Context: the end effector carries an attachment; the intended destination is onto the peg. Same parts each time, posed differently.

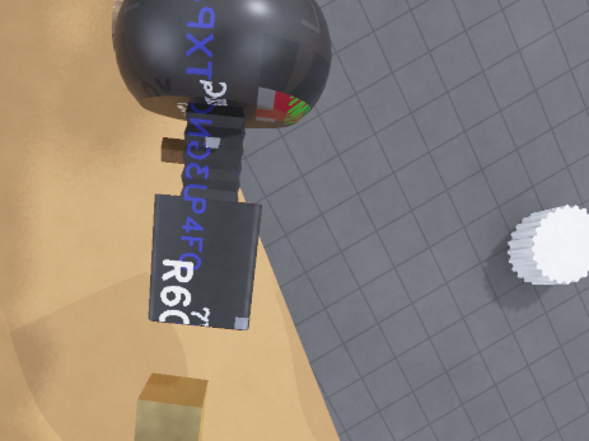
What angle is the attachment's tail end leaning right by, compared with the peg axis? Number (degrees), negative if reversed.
-2
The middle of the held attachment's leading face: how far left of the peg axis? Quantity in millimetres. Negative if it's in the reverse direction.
-4
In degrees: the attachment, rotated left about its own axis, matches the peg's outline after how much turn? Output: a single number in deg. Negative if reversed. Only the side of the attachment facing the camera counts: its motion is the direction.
0
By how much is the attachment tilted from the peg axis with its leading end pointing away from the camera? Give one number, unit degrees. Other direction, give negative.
0

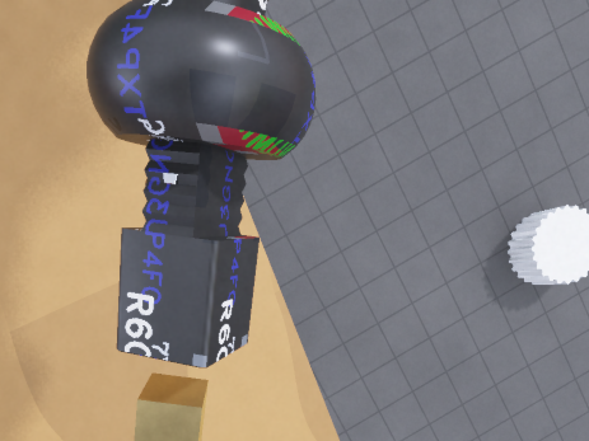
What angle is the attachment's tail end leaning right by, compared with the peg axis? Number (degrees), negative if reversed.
-1
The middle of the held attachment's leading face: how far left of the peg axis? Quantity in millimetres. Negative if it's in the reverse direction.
-1
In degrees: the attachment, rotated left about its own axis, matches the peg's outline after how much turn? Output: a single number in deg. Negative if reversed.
-19

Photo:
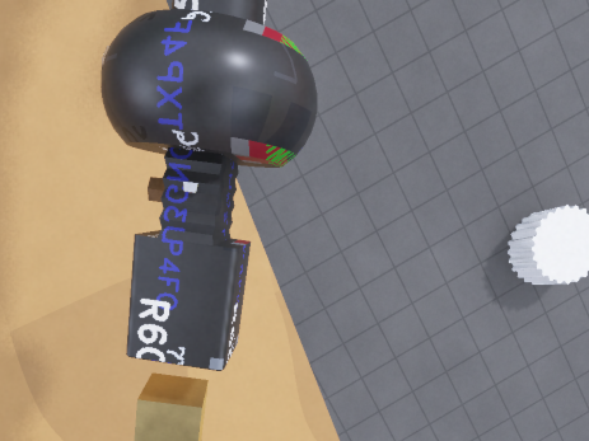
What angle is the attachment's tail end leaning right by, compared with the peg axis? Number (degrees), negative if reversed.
0
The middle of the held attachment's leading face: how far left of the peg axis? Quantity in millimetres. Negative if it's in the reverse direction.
-2
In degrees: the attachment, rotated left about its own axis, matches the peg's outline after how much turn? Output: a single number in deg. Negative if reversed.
-6
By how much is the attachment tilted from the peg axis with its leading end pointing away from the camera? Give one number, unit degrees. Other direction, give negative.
0

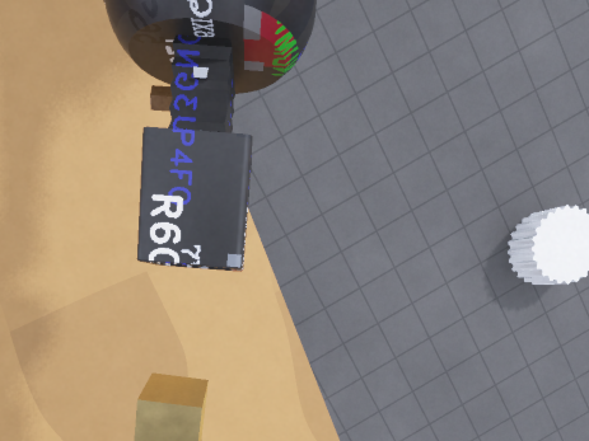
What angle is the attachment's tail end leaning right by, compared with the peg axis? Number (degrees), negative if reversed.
-2
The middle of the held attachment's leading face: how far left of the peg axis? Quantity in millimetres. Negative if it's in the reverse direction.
-2
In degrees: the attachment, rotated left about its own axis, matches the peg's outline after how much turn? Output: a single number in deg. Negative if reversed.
-1
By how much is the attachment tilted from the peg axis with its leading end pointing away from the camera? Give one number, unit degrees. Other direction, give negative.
-8
